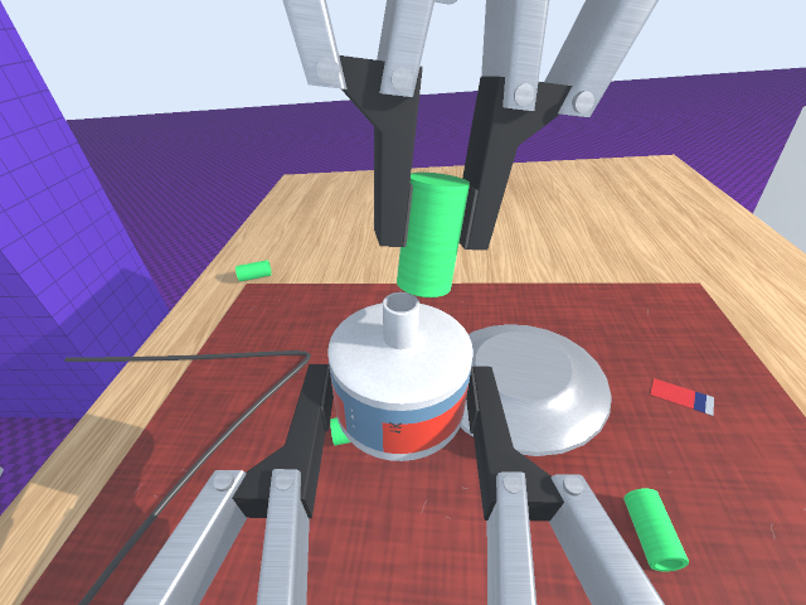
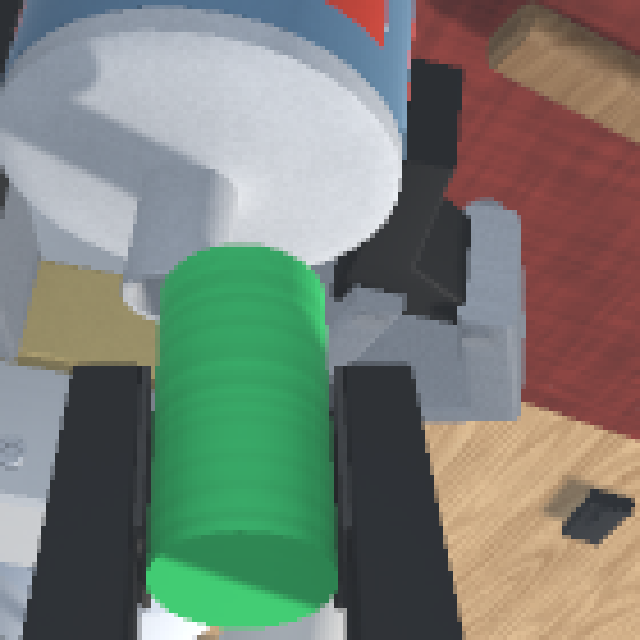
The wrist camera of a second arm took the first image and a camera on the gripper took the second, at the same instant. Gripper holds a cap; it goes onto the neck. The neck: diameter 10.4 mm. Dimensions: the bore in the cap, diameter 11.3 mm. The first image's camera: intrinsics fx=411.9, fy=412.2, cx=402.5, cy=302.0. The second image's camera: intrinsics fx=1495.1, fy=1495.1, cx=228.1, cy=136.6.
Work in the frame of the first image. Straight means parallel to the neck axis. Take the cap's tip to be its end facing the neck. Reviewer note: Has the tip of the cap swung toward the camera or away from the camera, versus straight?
The tip has swung 10° toward the camera.

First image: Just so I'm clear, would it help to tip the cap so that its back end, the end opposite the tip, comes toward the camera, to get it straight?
Yes

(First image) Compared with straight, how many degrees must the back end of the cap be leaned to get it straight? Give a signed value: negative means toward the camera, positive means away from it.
-10°

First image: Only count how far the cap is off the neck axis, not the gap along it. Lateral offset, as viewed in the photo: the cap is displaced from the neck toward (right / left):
Right

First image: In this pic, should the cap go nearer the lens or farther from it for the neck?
Nearer

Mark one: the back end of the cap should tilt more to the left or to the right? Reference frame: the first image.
left
